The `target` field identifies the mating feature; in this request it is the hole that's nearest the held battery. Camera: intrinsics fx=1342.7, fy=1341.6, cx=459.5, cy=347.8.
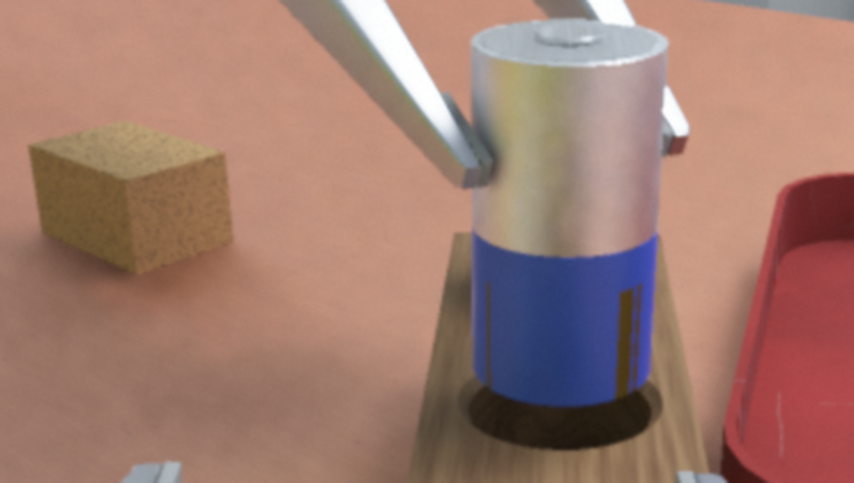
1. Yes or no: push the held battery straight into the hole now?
Yes. It's lined up and straight, so slide it straight in.
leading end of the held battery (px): (560, 366)
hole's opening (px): (560, 399)
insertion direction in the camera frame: [0.01, 0.90, 0.43]
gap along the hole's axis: 7.1 mm
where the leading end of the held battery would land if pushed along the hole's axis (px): (560, 399)
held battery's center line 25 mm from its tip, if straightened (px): (563, 240)
